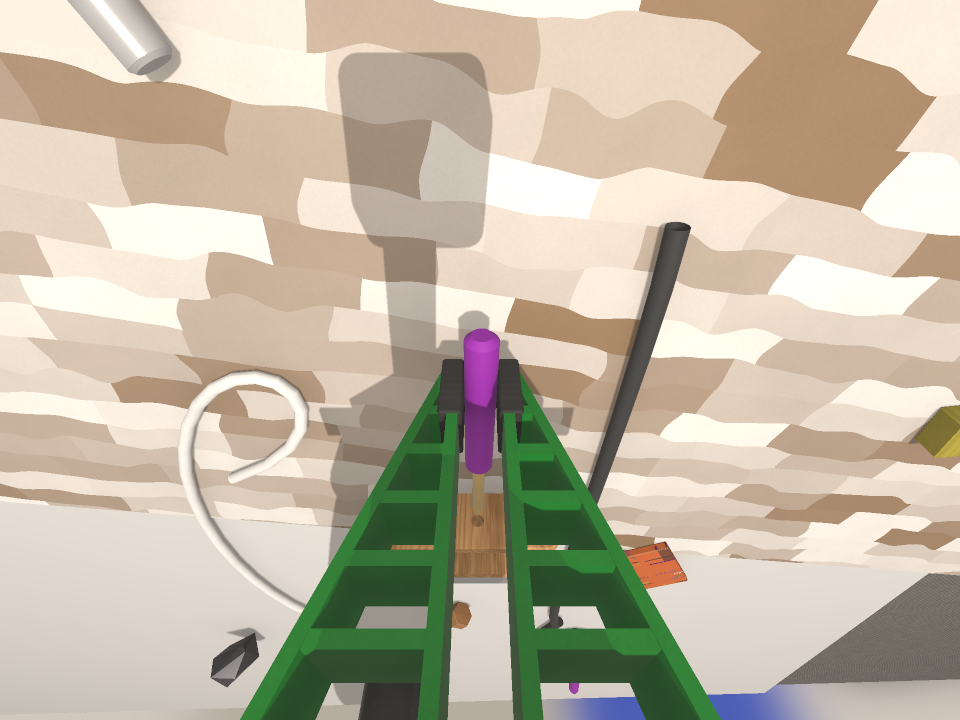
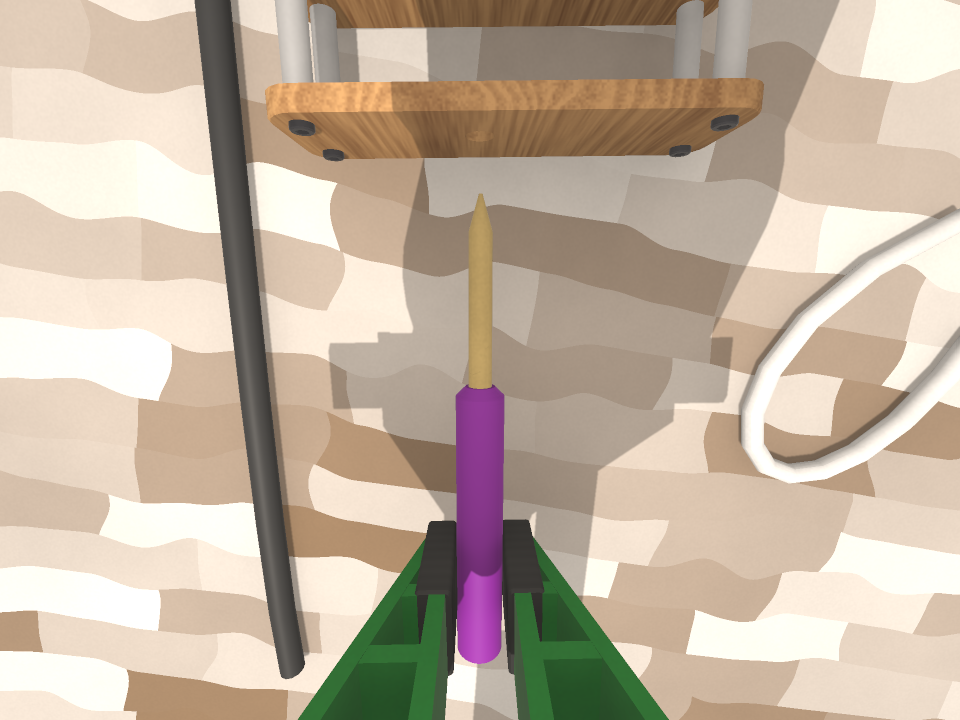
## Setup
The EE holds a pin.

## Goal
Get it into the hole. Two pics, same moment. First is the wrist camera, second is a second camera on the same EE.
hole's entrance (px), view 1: [477, 520]
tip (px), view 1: [477, 514]
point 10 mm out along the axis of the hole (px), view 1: [477, 509]
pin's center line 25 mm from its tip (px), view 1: [478, 483]
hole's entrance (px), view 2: [480, 136]
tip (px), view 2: [480, 193]
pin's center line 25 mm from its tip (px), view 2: [480, 323]
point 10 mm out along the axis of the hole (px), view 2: [480, 190]
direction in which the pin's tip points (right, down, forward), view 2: [0.00, -0.99, -0.16]
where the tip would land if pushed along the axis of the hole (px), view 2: [479, 130]
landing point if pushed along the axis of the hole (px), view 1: [477, 527]
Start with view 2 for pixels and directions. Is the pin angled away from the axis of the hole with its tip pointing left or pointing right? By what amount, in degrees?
1 deg right
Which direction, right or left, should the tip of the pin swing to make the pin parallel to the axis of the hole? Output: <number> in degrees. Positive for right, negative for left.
-1
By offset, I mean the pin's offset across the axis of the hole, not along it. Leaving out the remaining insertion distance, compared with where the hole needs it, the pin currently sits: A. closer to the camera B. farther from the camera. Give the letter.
A
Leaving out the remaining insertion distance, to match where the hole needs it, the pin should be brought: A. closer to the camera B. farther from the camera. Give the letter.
B
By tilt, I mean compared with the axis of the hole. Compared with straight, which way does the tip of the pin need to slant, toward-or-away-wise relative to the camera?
Toward the camera
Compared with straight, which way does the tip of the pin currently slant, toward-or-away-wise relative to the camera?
Away from the camera
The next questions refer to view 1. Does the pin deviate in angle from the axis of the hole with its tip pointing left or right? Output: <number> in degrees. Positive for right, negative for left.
-1
